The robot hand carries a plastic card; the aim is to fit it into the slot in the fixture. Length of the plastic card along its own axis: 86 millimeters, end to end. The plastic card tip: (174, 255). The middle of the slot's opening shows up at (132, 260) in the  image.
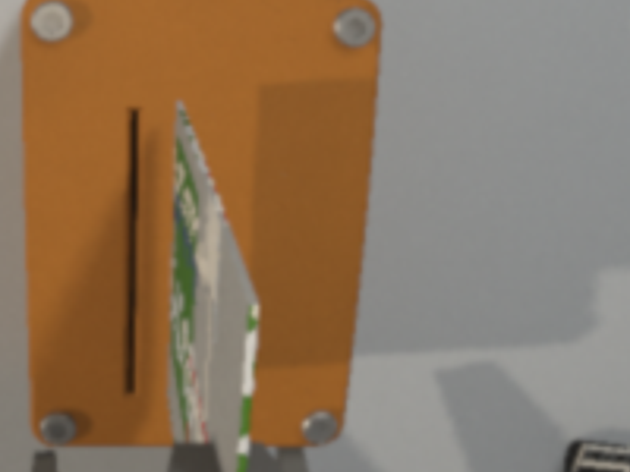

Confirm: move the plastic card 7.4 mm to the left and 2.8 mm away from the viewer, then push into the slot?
Yes. It's already straight, so go ahead.
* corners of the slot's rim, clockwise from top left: (130, 115), (139, 115), (134, 391), (126, 391)
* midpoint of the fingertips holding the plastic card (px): (216, 467)
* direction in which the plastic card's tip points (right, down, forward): [0.00, -0.43, 0.90]
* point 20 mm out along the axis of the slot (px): (137, 303)
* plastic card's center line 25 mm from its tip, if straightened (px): (186, 313)
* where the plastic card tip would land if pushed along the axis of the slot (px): (171, 239)
